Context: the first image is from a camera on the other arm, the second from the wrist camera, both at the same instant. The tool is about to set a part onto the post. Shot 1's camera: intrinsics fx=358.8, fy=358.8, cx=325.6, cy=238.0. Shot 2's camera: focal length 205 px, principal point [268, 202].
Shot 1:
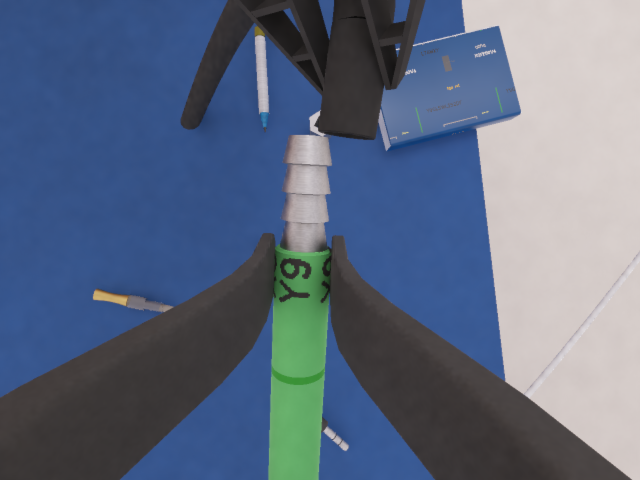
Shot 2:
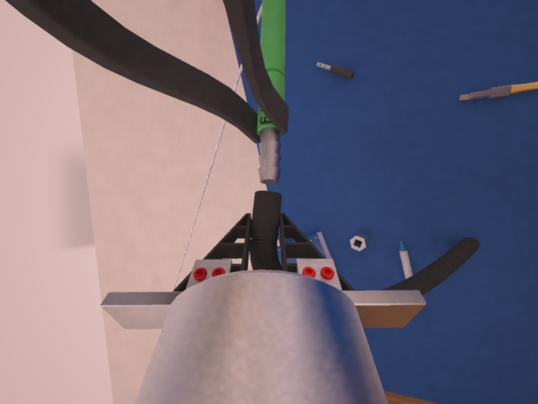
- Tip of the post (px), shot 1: [308, 136]
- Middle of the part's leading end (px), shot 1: [346, 135]
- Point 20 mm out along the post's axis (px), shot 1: [312, 53]
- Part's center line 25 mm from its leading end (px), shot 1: [359, 45]
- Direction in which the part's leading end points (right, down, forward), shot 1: [-0.14, 0.97, 0.21]
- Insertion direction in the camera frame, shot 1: [-0.06, 0.98, 0.19]
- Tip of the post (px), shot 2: [269, 182]
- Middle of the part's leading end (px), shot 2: [268, 193]
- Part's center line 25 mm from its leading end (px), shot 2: [264, 233]
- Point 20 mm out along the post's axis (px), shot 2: [268, 218]
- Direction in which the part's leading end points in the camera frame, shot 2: [0.10, -0.98, 0.16]
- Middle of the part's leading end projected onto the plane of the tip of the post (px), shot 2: [268, 190]
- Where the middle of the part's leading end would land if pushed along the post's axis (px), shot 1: [345, 143]
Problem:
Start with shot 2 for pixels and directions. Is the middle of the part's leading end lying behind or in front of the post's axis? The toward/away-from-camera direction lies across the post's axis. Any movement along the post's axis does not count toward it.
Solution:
Behind
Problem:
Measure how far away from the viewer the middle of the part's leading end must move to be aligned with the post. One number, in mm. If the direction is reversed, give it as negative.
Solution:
-18.5
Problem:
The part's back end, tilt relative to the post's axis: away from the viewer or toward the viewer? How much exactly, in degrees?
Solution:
Away, 2°
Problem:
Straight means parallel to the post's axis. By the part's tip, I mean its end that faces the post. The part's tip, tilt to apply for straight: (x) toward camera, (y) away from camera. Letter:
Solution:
y
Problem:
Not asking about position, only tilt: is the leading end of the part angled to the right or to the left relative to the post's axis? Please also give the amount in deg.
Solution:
Right, 4°
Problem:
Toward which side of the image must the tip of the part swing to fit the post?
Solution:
Left
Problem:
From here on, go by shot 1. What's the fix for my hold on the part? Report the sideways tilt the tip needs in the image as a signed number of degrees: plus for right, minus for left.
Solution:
5°
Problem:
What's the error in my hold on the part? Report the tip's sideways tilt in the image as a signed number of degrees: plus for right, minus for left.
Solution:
-5°
